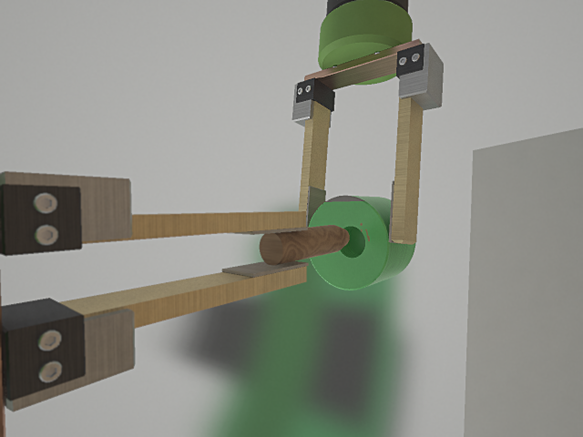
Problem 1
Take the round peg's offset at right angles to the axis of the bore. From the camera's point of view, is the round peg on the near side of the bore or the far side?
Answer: The near side.
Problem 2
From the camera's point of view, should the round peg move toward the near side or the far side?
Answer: Toward the far side.
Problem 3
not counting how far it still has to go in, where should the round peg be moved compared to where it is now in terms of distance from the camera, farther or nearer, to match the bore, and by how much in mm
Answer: farther, 5.4 mm
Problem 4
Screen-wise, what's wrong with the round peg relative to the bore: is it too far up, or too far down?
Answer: It's too far up on the screen.
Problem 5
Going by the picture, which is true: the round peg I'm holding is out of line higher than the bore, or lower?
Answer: higher
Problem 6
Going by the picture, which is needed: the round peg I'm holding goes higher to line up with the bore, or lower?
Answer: lower
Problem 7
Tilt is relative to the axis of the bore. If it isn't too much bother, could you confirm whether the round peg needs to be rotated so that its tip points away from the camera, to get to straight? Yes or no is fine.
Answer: Yes
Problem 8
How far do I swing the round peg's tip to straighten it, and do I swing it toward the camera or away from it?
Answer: 2°, away from the camera
